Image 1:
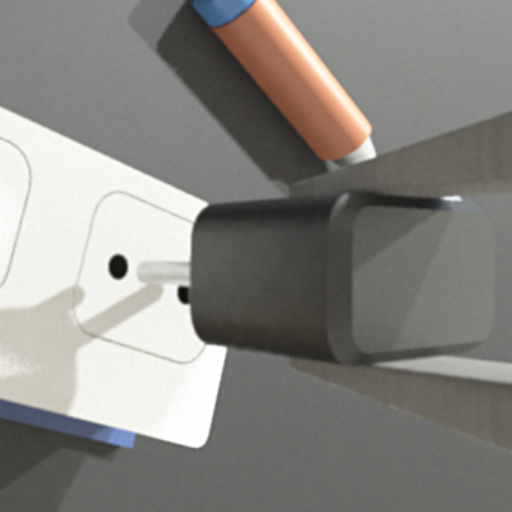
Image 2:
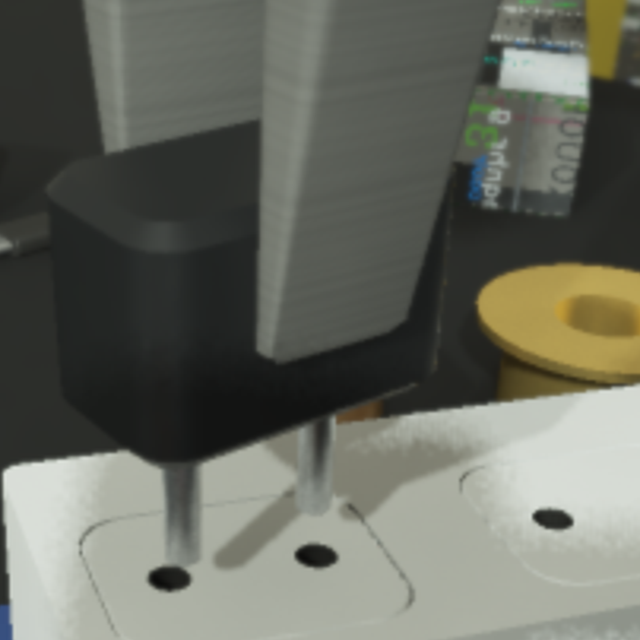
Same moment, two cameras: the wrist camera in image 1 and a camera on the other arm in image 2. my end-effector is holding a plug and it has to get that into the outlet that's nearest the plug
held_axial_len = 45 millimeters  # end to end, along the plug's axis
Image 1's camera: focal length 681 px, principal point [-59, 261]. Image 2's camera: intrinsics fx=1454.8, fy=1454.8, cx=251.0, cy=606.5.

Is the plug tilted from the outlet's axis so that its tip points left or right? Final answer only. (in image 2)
Right
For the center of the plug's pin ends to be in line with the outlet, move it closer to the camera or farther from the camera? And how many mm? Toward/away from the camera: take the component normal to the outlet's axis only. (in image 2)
Farther, 2 mm
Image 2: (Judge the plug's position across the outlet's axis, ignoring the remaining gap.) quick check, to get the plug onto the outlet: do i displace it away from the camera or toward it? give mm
away from the camera, 2 mm
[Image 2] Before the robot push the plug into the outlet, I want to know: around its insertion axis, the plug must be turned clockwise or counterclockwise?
Clockwise
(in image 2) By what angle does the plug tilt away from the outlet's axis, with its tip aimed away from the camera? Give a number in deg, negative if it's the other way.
+1
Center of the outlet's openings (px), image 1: [153, 280]
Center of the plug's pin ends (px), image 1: [178, 271]
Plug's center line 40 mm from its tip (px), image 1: [390, 277]
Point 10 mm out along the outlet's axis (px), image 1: [190, 281]
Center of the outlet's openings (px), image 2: [244, 567]
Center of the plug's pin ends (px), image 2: [250, 533]
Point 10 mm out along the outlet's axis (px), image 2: [247, 497]
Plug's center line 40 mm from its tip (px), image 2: [254, 208]
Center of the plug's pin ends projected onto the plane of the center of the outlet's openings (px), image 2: [247, 576]
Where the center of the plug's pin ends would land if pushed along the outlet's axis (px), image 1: [155, 271]
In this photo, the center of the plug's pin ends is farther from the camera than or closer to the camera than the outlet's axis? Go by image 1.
Farther
